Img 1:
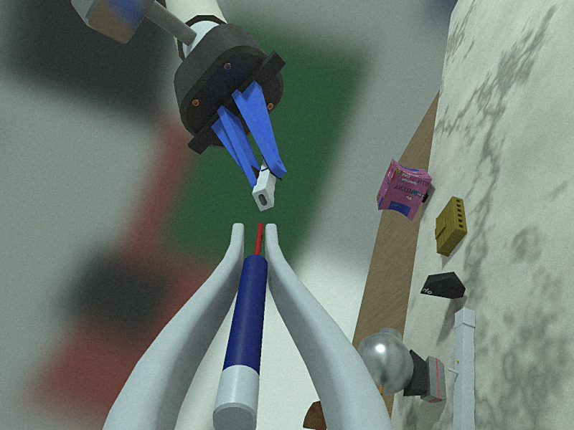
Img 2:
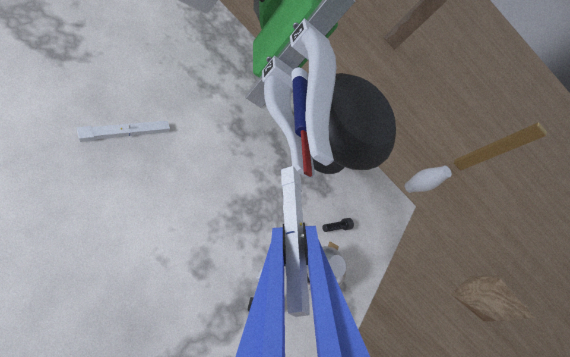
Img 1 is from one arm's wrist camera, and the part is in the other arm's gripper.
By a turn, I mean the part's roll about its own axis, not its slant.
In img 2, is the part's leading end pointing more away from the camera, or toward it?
away
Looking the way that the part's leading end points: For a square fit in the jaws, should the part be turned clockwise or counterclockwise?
clockwise
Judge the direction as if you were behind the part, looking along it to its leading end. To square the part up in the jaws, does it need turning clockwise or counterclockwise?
clockwise
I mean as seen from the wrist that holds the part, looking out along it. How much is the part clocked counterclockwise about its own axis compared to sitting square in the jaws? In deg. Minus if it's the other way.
22
